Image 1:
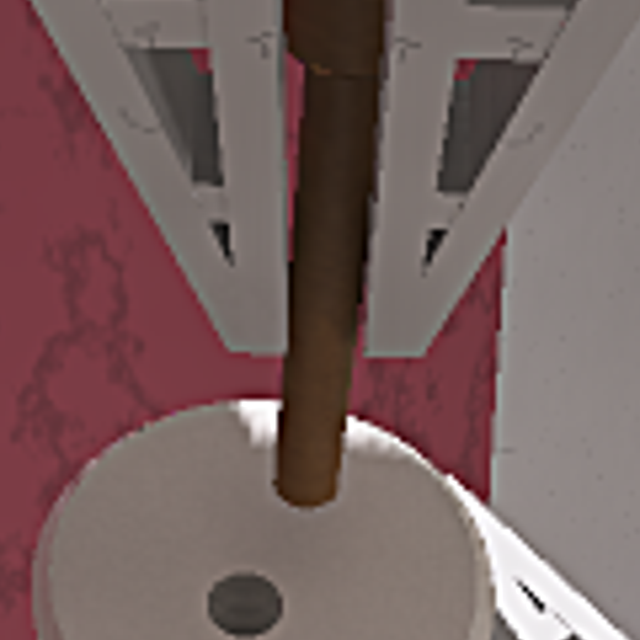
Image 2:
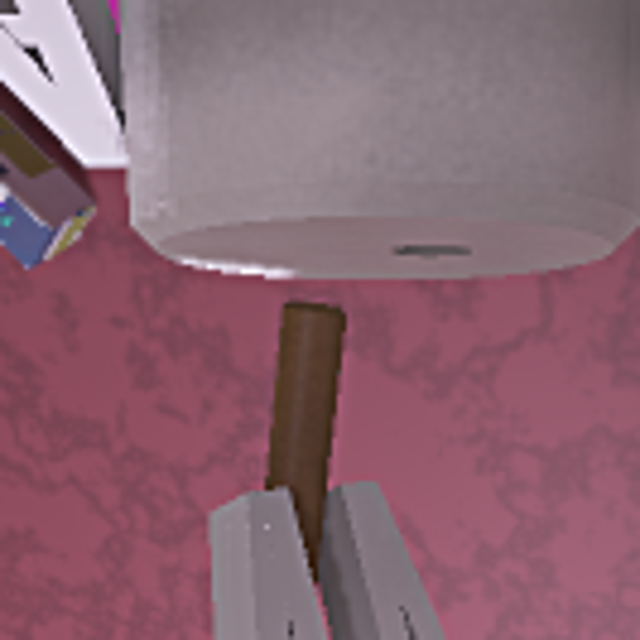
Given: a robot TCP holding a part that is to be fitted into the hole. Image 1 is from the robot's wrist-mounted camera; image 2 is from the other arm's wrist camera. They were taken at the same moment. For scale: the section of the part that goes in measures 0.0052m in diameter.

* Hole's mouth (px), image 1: (245, 604)
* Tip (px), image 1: (304, 491)
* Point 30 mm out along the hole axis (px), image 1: (244, 281)
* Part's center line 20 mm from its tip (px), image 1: (329, 242)
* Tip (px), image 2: (315, 303)
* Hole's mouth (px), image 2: (430, 250)
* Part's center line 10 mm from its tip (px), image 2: (302, 432)
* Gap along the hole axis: 3.4 mm
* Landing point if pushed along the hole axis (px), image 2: (314, 257)
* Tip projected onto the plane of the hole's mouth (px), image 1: (303, 520)

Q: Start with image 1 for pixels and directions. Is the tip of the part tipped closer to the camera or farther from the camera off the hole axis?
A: Closer

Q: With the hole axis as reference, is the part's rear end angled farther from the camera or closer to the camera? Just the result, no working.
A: Farther

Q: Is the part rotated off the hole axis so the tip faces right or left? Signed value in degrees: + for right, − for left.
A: -2

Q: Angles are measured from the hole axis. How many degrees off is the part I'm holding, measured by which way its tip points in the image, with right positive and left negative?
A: -2°

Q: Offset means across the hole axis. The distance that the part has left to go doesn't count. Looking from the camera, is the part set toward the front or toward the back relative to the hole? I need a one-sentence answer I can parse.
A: It is set toward the back.

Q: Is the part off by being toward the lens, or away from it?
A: Away from the lens, 8.5 mm.
